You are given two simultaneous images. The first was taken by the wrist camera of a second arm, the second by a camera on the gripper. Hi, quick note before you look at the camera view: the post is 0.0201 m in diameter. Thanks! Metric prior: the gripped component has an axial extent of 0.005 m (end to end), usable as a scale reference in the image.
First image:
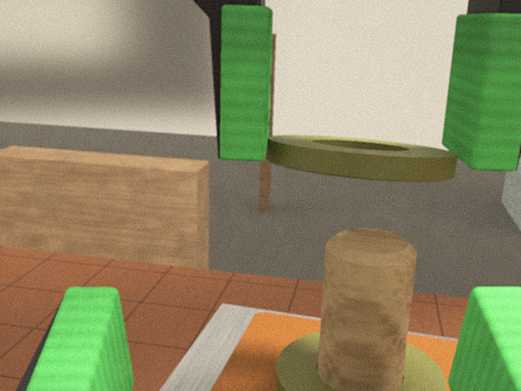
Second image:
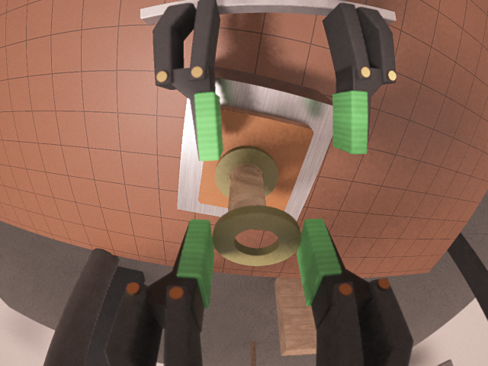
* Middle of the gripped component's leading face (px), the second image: (256, 235)
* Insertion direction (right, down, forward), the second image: [0.00, -0.55, 0.84]
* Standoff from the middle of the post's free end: 17 mm
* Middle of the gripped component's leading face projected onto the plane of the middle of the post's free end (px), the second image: (255, 212)
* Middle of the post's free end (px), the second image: (247, 211)
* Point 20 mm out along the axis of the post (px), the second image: (247, 240)
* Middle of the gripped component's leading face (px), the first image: (358, 166)
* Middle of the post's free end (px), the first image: (371, 240)
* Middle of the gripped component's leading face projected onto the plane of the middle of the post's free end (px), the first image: (352, 238)
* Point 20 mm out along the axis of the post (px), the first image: (379, 152)

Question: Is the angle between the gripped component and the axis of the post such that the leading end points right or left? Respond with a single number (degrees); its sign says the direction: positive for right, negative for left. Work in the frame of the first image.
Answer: -1

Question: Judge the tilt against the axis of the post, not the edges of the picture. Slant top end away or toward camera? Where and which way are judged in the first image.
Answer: toward

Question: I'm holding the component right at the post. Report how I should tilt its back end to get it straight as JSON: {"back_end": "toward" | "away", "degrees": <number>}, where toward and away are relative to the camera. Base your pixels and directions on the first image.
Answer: {"back_end": "toward", "degrees": 7}

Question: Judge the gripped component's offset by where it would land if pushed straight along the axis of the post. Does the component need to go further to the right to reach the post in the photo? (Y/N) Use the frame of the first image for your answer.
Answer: Y

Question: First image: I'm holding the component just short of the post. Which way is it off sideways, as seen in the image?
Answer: Left.

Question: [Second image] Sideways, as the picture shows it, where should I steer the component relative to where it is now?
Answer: Further left

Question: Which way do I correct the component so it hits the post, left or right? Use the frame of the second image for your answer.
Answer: left
